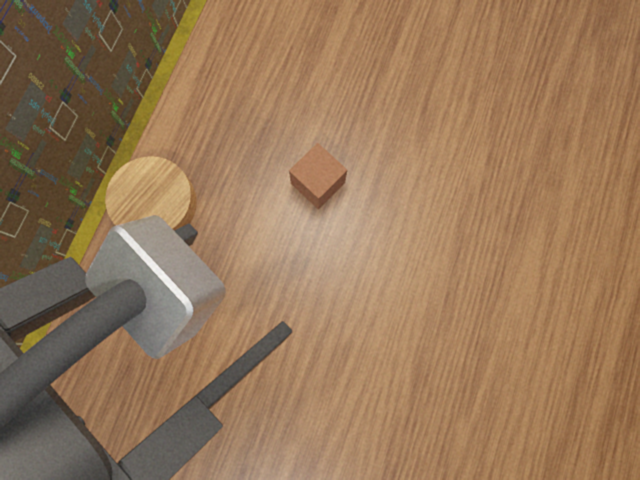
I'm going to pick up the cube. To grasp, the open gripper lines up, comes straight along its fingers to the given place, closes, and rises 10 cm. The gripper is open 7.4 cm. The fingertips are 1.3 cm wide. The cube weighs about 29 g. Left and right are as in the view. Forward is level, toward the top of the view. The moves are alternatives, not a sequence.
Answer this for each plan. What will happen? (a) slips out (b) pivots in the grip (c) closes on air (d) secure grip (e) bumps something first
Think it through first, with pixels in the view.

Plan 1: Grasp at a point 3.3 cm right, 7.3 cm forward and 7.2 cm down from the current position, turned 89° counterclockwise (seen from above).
Open fingertips: [262, 232] and [330, 169]
Their height above the table: 1.7 cm
Way in: a finger hits the cube at [344, 172].
Answer: e

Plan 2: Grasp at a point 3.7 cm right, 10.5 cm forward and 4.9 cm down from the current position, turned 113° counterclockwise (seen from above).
Open fingertips: [281, 193] and [320, 108]
Their height above the table: 4.0 cm
Way in: clear.
Between the pads: nothing. They close 0.4 cm to the side of it.
Answer: c
